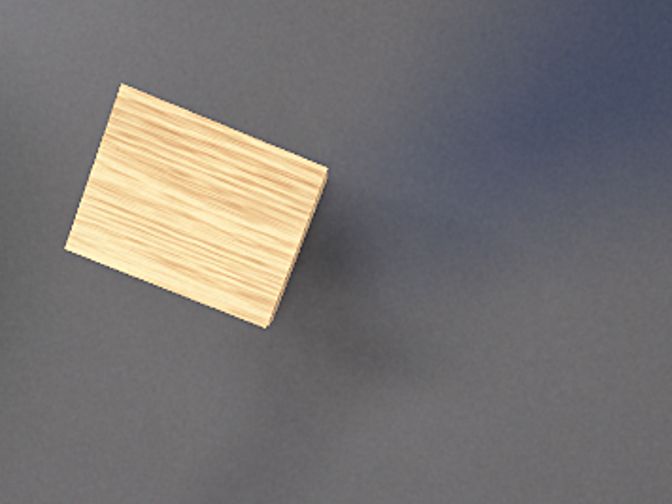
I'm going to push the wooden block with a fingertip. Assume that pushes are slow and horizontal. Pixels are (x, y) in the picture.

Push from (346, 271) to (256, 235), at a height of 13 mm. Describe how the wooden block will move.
It slides along with almost no turn.
